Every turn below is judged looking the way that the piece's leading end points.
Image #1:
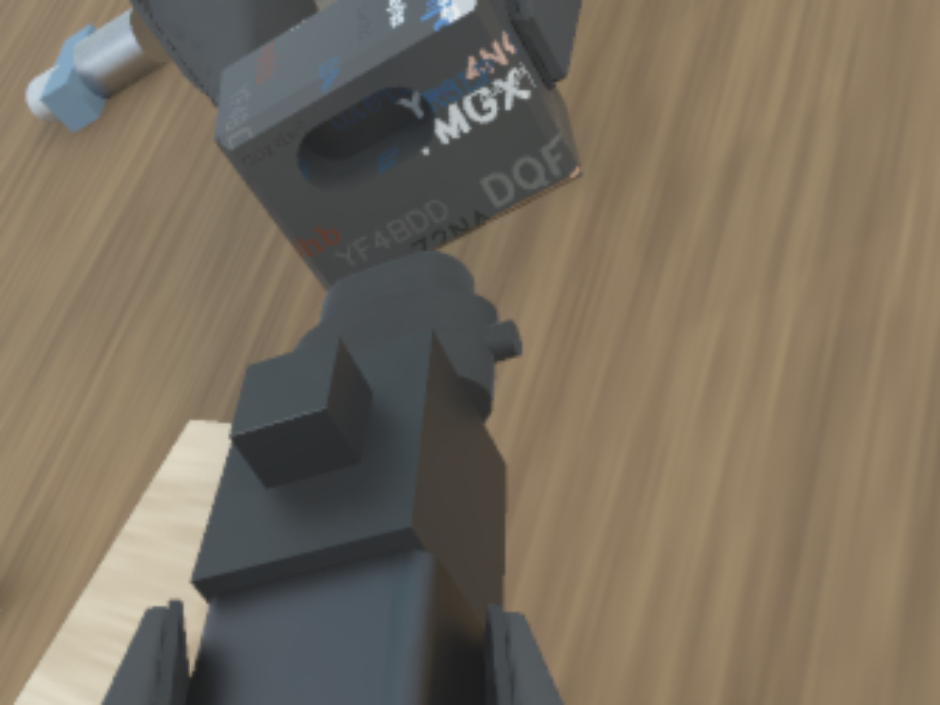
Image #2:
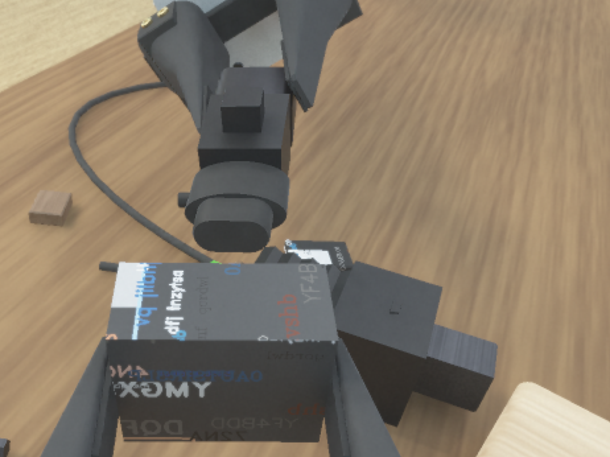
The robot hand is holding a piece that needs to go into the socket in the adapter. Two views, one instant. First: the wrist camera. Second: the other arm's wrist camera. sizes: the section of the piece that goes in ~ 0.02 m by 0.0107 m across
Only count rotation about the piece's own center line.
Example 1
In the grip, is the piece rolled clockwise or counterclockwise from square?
counterclockwise
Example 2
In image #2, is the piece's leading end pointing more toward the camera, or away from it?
toward
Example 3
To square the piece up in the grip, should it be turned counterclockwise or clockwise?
clockwise
